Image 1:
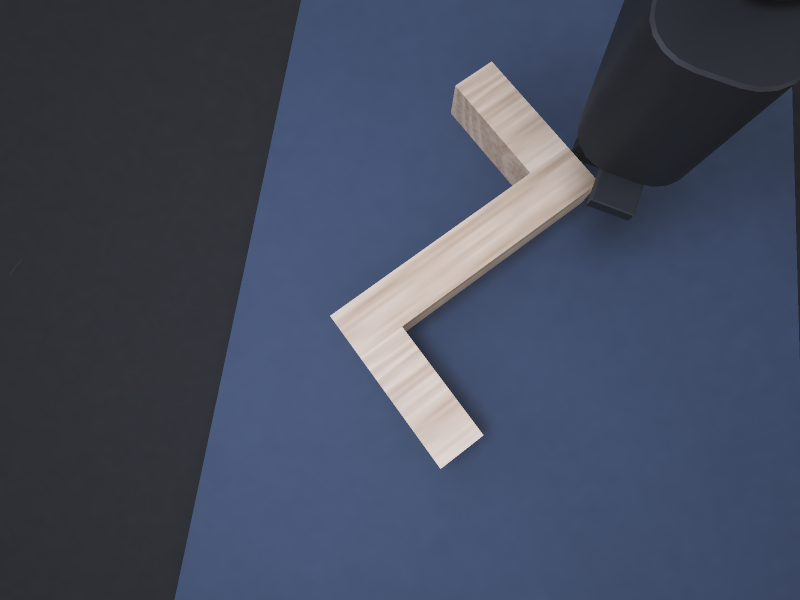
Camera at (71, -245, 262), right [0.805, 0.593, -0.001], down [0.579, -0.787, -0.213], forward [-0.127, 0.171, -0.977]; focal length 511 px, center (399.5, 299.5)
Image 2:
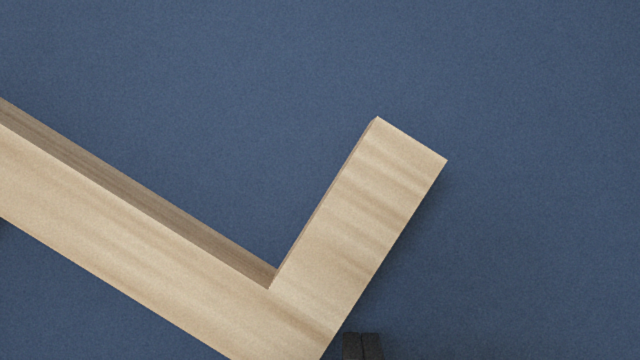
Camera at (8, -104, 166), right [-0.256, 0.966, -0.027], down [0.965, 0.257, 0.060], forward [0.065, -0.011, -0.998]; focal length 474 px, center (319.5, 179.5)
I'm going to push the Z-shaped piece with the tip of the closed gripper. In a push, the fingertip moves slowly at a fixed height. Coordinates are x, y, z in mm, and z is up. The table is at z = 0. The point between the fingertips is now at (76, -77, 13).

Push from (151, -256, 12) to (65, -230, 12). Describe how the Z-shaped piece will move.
It slides, and turns clockwise by about 20° (seen from above).
